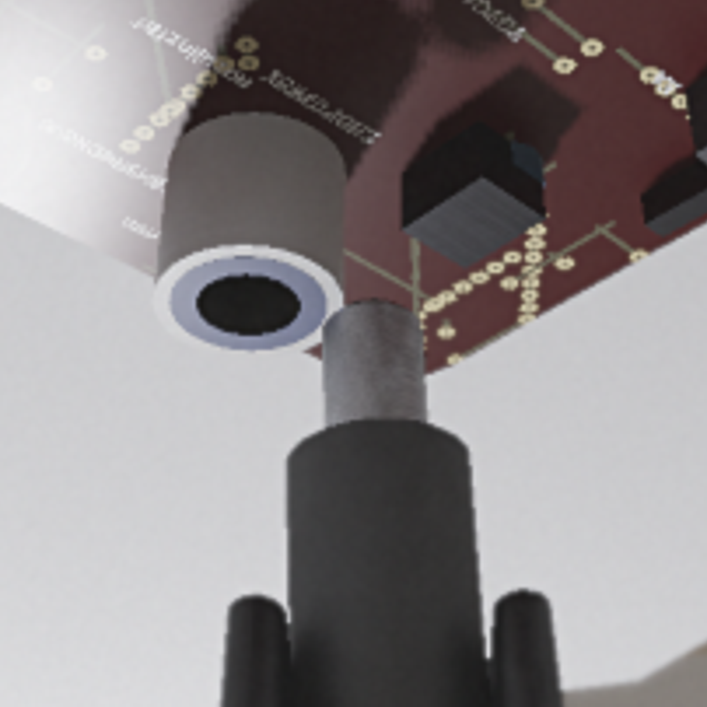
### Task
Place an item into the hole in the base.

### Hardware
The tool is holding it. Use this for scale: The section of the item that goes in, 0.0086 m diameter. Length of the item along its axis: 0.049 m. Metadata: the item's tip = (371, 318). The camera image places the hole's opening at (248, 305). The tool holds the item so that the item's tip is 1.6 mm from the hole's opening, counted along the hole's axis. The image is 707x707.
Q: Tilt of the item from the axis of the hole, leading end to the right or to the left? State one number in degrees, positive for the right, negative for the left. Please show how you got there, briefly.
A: Leading end at (371, 318)
30 mm back along its center line: (387, 651)
If it were straight, that would be at (374, 645)
The difference has a component of 13.7 px to the right
At about 13.27 px/mm, that's 13.7 / 13.27 = 1.0 mm
Its tail end leans asin(1.0 / 30) = 2° that way, so its leading end points to the left
Final answer: -2
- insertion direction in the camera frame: [-0.05, -0.89, 0.46]
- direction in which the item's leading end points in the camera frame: [-0.08, -0.90, 0.42]
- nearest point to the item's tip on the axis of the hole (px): (247, 320)
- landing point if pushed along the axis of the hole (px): (371, 302)
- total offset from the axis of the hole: 10.6 mm
